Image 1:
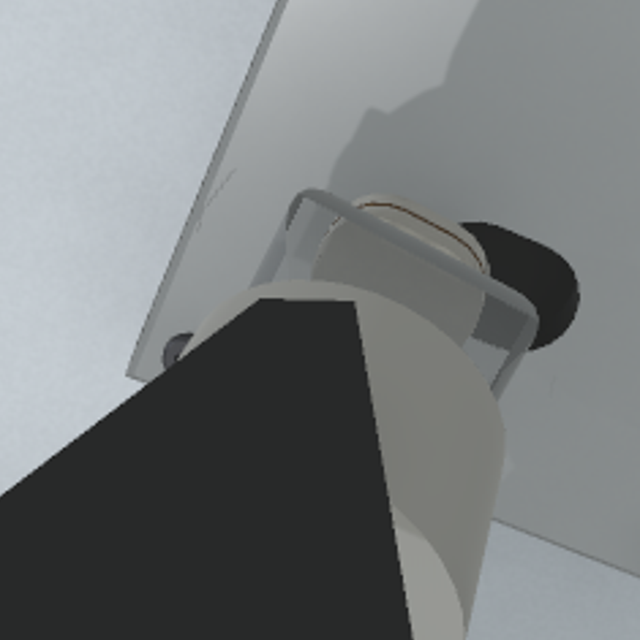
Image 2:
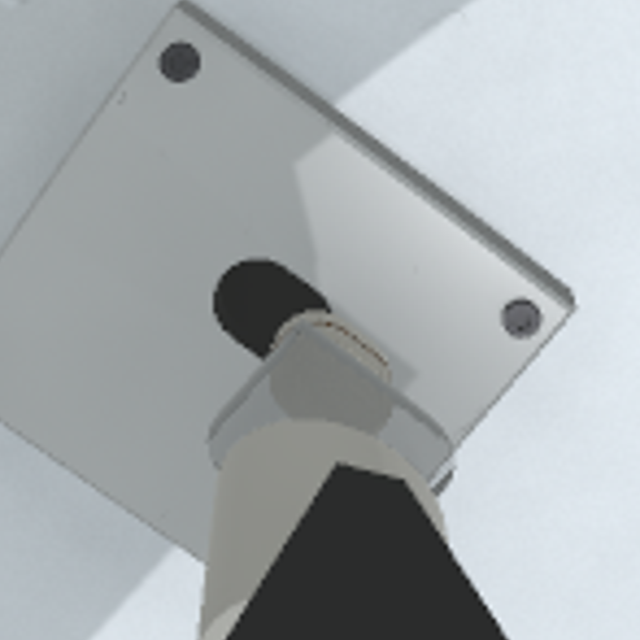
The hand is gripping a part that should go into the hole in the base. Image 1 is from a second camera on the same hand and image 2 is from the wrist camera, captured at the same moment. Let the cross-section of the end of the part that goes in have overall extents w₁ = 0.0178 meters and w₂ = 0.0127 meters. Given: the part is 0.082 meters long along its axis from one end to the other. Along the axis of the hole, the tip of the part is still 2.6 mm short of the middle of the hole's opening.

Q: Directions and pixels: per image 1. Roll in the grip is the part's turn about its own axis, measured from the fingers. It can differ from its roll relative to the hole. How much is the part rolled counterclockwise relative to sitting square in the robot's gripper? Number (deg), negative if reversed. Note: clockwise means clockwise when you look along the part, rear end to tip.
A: -26

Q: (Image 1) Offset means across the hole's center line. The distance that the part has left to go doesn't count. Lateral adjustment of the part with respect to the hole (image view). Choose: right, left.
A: Right

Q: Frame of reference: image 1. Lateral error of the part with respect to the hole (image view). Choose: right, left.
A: Left

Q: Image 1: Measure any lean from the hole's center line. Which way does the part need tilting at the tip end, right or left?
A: Left

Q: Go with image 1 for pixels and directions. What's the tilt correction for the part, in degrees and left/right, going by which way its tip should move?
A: 5° left

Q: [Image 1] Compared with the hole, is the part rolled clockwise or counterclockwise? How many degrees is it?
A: Clockwise, 3 degrees

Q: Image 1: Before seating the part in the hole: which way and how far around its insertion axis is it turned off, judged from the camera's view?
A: clockwise 3°

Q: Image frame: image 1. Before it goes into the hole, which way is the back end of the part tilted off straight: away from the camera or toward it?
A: The back end is tilted 4° toward the camera.

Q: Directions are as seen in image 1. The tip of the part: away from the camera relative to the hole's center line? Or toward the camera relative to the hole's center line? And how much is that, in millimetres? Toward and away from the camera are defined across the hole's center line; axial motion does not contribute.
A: Toward, 3.7 mm

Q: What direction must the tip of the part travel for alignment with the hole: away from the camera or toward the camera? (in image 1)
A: Away
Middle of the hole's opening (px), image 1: [498, 287]
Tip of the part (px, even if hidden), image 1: [408, 260]
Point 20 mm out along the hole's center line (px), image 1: [499, 361]
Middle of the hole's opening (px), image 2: [273, 314]
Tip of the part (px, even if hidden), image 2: [331, 362]
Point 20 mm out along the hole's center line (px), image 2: [257, 358]
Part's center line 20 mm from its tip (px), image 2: [331, 423]
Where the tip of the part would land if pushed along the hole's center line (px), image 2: [332, 356]
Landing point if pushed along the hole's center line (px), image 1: [409, 251]

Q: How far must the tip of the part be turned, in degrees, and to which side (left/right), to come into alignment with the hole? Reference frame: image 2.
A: 5 degrees, right

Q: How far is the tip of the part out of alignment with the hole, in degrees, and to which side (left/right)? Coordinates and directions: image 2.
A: 5 degrees, left
